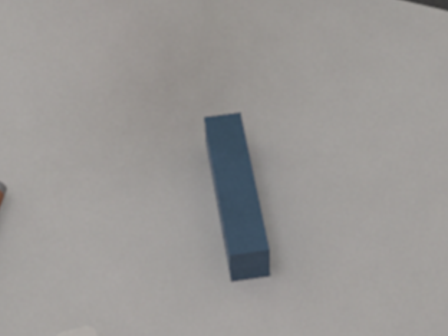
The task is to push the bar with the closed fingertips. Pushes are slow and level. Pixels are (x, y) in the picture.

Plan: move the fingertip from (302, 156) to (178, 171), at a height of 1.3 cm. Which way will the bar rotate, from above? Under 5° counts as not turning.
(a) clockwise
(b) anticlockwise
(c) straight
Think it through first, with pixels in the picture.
In the picture, it goes mostly left.
The center of mass is at (235, 194).
The push's line passes above the center of mass.
Pushing left, above the center of mass, turns it counterclockwise.
Answer: b
